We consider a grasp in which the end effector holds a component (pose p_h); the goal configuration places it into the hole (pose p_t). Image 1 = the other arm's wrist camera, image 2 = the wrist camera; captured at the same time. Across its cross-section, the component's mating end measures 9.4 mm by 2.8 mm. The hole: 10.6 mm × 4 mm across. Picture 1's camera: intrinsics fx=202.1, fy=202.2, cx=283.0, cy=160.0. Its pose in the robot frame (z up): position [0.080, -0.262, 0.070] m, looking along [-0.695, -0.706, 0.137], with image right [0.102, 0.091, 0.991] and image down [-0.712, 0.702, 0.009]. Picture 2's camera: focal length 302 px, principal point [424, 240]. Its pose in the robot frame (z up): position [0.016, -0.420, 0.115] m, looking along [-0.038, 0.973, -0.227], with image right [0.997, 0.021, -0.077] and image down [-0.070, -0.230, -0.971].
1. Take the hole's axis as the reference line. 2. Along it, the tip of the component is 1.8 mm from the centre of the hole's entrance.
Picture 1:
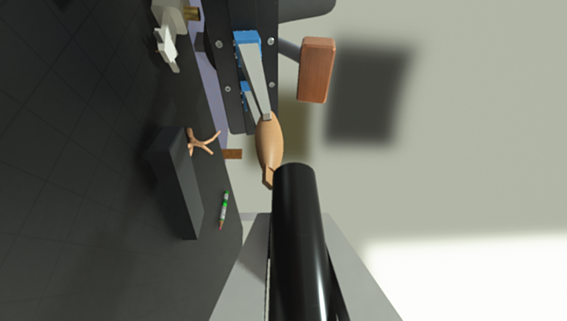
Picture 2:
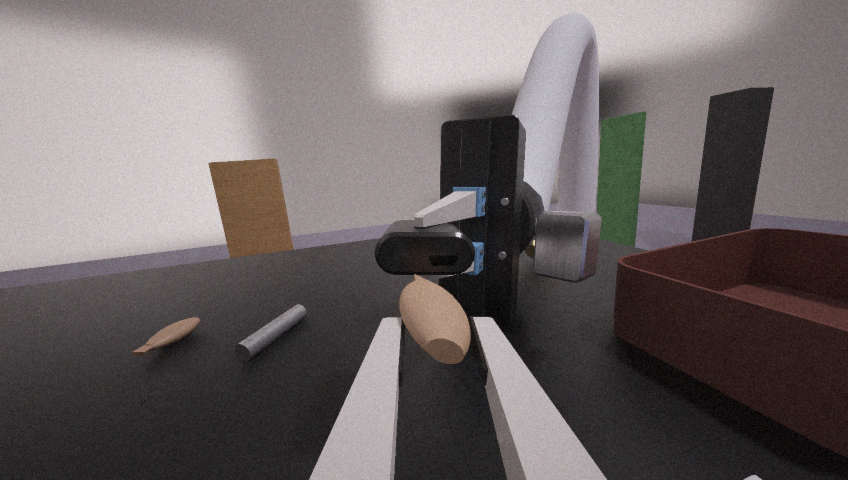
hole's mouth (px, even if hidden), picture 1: [287, 179]
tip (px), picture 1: [268, 186]
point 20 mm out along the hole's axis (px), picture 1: [286, 145]
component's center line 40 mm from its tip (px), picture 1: [269, 123]
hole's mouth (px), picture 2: [443, 260]
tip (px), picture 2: [424, 282]
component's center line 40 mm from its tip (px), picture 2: [440, 335]
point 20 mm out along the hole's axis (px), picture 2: [449, 275]
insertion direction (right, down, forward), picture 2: [-0.03, -0.15, 0.99]
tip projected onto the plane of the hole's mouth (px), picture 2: [423, 281]
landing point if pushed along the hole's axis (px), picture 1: [268, 189]
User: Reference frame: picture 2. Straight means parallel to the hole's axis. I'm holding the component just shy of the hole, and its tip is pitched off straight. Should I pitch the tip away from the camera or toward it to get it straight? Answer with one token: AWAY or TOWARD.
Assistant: AWAY
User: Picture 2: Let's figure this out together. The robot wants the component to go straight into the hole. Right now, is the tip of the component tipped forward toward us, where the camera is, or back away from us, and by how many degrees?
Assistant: Forward toward us, 2 degrees.
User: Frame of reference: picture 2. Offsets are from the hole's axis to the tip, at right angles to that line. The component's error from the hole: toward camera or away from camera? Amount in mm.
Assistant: Away from camera, 6 mm.
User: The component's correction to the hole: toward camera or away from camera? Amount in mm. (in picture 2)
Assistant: Toward camera, 6 mm.
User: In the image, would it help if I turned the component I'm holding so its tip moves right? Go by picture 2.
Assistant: Yes
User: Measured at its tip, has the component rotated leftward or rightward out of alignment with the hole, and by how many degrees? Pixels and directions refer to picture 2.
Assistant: Leftward, 3°
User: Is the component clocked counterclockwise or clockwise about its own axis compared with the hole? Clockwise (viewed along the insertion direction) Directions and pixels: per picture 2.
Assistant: clockwise
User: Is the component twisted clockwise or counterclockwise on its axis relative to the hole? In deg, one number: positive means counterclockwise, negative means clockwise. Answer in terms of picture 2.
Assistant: -27
